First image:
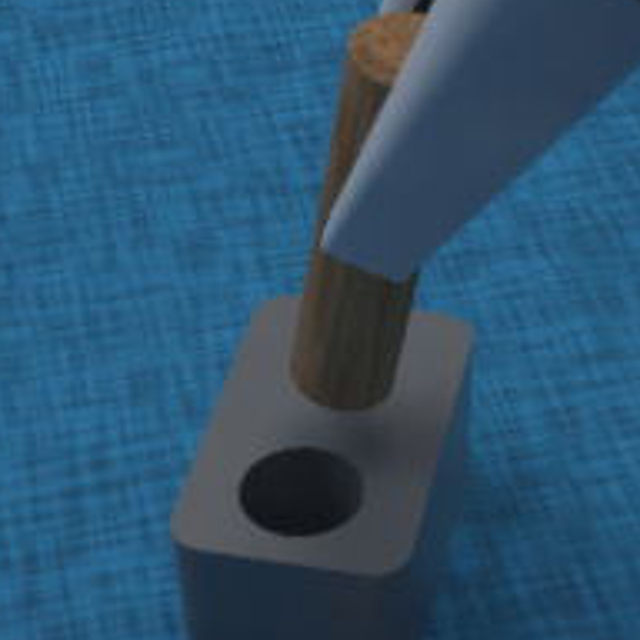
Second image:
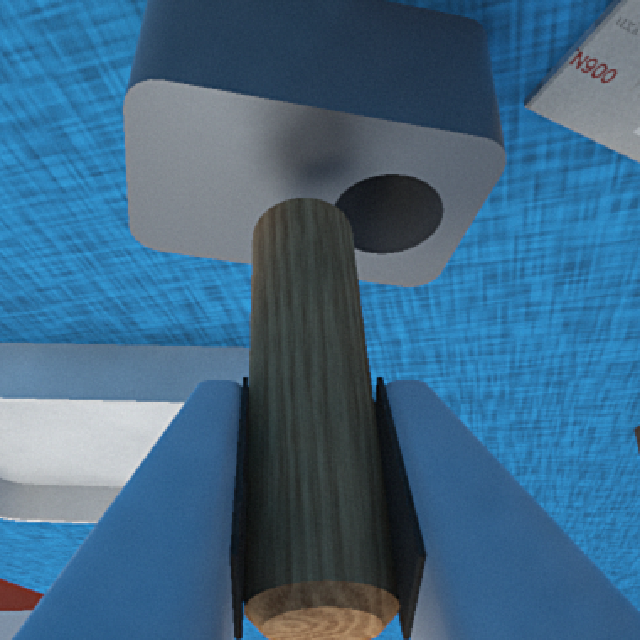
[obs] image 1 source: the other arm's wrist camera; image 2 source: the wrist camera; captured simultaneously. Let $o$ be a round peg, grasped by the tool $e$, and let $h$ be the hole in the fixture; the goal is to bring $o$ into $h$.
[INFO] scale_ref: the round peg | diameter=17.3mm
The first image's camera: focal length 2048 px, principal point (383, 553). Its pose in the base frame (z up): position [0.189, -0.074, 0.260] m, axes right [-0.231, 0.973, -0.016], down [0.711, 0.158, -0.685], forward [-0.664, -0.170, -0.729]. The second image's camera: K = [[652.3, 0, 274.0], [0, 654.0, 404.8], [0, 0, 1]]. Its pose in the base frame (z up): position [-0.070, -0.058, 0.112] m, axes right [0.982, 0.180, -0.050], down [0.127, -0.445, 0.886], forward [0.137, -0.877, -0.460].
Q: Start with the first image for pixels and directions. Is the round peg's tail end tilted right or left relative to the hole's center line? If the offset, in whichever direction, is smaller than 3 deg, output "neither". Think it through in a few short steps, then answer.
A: Tip at (340, 381)
50 mm back along its center line: (389, 146)
If it were straight, that would be at (329, 128)
The difference has a component of 58.9 px right
At about 6.8 px/mm, that's 58.9 / 6.8 = 8.7 mm
Its tail end leans asin(8.7 / 50) = 10° that way, so its tip points left
Final answer: Right

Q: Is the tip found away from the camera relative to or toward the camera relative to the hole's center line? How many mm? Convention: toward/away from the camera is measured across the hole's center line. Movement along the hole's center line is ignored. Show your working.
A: The first image: tip at (340, 381), hole at (301, 491)
The second image: tip at (301, 233), hole at (386, 216)
Let g be the gap along the axis, d the offset away from the first image's camera, and s the offset to the right in the first image
s ≈ 7.3 mm
In the first image it looks 17.7 mm out along the axis: 0.71 g + 0.71 d - 0.01 s = 17.7
In the second image it looks -14.6 mm across the axis (right is positive): -1.0 d + 0.07 s = -14.6
Solving: g = 9.9 mm, d = 15.1 mm
Final answer: 15.1 mm away

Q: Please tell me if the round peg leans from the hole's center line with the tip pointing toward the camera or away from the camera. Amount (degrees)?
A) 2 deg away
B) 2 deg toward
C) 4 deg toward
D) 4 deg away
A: D

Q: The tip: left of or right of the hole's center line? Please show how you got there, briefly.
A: Tip at (340, 381), hole at (301, 491)
Gap along the axis ≈ 9.9 mm
Pushed straight in, it lands at (342, 425)
Its miss has a component of 43.8 px right
Scale that way ≈ 6.02 px/mm
Offset = 43.8 / 6.02 = 7.3 mm
Final answer: Right

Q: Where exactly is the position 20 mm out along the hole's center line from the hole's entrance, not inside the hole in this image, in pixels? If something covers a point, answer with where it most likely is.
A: (295, 400)

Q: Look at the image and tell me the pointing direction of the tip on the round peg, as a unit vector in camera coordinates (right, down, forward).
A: [-0.16, 0.63, 0.76]

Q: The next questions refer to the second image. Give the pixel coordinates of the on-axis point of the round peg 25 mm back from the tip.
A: (307, 337)

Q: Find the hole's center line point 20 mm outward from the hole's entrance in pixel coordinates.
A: (390, 303)

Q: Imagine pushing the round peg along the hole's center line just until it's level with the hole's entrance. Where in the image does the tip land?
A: (303, 191)
